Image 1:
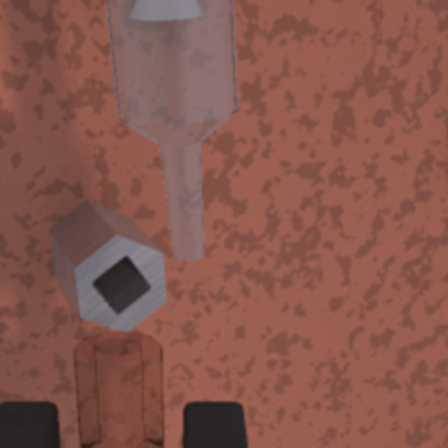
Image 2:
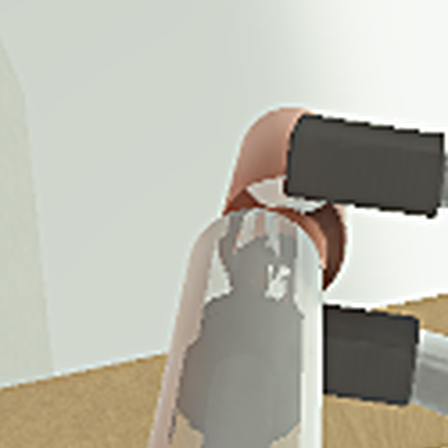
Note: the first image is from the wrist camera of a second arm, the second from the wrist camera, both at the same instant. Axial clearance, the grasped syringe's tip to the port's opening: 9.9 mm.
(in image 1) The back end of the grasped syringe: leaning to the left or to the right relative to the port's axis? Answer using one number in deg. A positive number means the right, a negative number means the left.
-4.1
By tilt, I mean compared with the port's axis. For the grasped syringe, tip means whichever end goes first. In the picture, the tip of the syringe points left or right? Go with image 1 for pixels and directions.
right
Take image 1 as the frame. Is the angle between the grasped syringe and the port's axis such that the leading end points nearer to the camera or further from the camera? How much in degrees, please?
0.8 degrees further
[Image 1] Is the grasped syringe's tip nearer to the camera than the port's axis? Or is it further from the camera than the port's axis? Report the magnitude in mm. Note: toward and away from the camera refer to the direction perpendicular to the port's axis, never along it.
1.9 mm further
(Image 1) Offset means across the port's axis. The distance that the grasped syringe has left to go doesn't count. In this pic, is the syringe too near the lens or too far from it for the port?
Too far
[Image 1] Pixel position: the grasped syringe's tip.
(188, 256)
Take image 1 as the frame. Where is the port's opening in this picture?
(118, 346)
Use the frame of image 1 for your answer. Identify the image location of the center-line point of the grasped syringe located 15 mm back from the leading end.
(178, 117)
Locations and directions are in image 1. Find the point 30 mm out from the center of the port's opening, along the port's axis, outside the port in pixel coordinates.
(105, 67)
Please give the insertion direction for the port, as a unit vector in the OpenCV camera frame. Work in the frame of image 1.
[0.00, 0.88, 0.48]
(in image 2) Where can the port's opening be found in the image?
(277, 281)
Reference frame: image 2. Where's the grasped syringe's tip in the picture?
(260, 225)
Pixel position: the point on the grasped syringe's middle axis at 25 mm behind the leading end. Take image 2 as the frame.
(251, 309)
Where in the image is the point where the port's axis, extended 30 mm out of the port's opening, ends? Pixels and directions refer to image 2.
(266, 364)
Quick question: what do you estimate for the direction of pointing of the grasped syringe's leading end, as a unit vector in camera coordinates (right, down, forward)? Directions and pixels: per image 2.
[-0.03, -0.44, 0.90]
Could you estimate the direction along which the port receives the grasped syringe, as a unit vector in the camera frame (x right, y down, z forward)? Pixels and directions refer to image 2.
[-0.02, -0.38, 0.93]
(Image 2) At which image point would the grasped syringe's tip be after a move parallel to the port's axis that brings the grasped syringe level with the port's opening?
(264, 203)
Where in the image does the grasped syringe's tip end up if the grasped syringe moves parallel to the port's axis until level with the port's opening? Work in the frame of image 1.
(189, 338)
